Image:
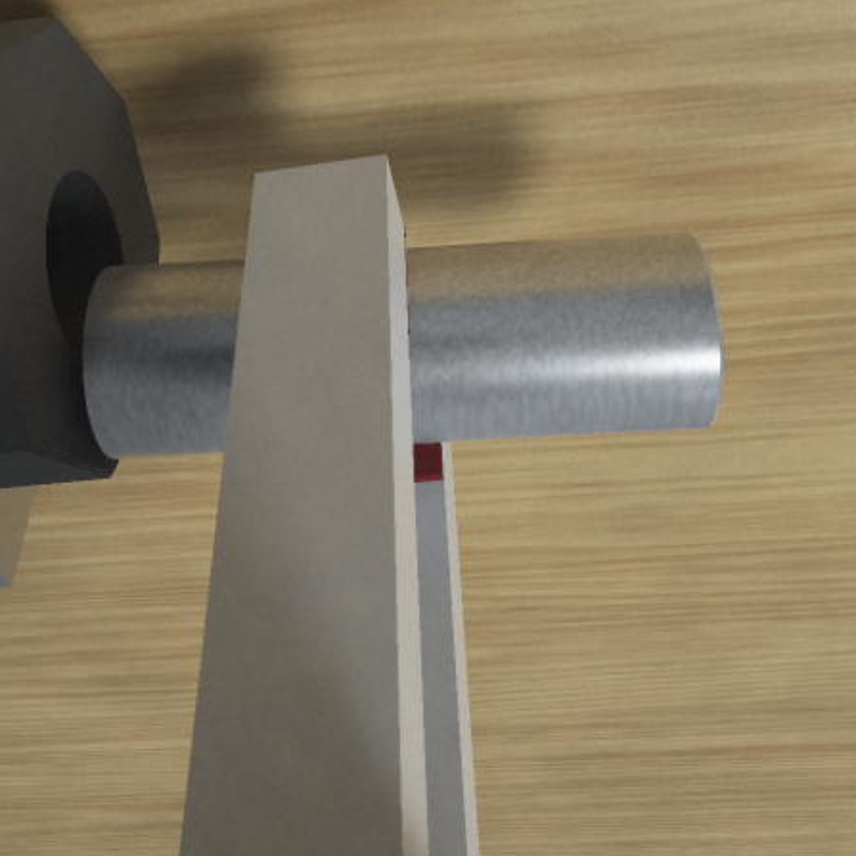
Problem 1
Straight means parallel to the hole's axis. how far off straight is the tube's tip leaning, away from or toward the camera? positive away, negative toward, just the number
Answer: -3°
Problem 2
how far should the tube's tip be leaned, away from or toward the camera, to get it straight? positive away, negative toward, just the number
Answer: +3°
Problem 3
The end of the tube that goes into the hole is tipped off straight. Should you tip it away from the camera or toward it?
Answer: away
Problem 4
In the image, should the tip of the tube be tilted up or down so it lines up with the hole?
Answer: down
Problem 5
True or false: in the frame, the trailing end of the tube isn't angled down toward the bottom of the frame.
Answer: False
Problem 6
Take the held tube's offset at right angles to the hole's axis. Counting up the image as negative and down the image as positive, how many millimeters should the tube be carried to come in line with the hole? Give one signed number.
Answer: -11.7 mm
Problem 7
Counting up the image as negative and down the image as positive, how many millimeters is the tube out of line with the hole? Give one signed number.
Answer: +11.7 mm
